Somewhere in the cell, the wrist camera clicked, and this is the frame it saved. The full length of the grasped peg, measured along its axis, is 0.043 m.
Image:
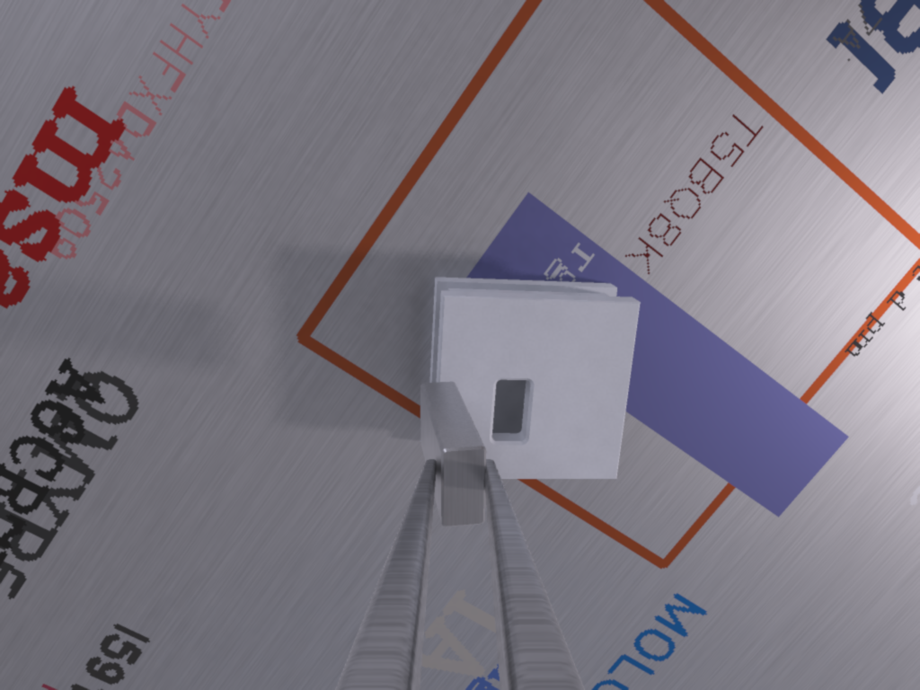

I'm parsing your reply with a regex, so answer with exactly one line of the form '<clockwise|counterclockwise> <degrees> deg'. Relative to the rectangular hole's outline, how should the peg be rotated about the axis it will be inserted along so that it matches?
clockwise 3 deg

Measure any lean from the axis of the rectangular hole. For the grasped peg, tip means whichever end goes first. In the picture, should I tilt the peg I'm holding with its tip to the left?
No

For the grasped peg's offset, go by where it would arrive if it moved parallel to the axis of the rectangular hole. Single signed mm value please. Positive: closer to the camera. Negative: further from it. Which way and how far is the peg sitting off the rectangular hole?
11.6

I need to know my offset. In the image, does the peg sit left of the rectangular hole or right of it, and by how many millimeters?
Left of it, 19.7 mm

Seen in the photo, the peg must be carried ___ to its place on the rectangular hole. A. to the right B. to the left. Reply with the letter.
A
